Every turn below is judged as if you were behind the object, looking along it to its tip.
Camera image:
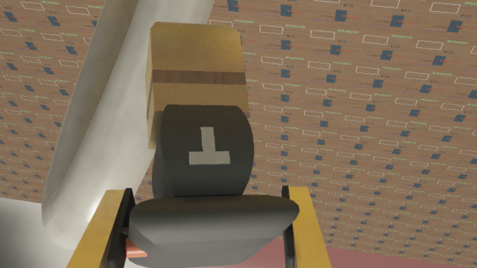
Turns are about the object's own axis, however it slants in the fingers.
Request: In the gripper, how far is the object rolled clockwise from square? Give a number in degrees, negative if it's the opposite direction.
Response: 15
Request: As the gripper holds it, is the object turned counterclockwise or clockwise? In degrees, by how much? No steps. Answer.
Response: Clockwise, 15 deg
